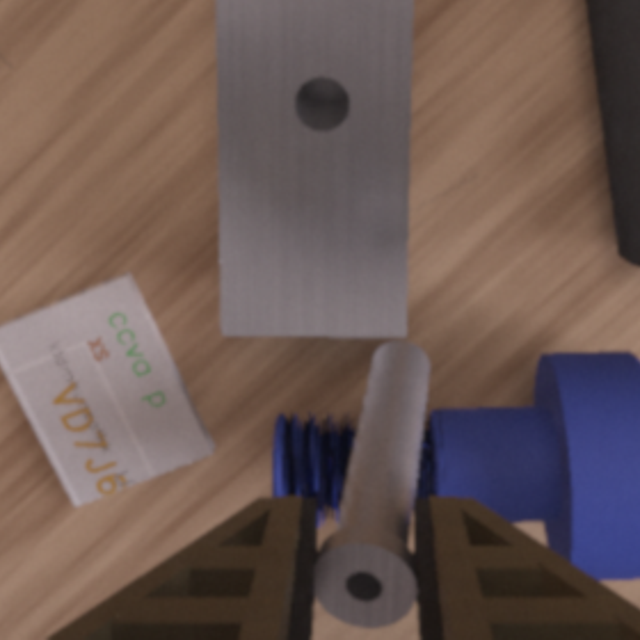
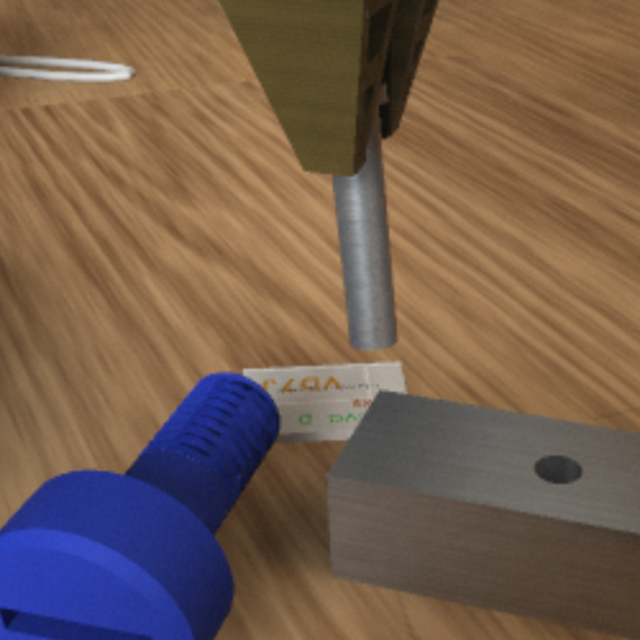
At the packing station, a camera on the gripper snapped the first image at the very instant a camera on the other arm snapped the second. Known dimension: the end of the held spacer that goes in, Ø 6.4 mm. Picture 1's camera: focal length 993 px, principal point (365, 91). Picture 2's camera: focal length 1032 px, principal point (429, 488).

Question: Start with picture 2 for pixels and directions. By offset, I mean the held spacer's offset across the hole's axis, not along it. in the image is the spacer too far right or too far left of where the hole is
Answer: too far left

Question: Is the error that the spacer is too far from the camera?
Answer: No

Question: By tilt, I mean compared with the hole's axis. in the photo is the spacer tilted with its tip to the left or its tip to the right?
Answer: right

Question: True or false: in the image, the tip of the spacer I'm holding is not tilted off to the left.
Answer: True

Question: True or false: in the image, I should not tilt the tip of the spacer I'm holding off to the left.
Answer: False

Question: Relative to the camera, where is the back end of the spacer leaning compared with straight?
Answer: Away from the camera
